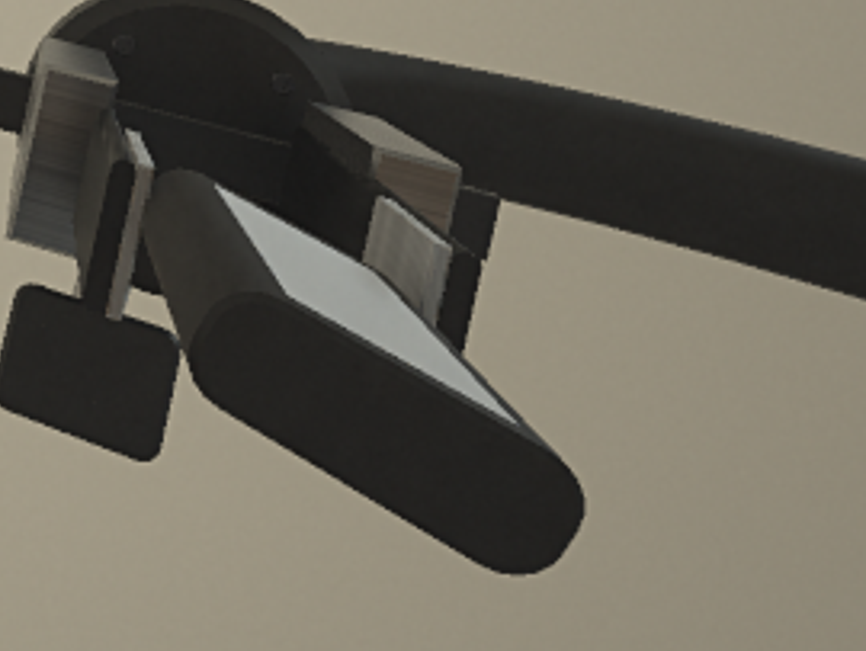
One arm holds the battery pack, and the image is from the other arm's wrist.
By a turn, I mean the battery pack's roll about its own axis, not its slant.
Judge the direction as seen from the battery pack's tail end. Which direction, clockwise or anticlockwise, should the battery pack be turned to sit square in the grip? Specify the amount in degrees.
15° clockwise
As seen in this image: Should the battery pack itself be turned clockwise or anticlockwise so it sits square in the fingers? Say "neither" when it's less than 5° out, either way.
anticlockwise
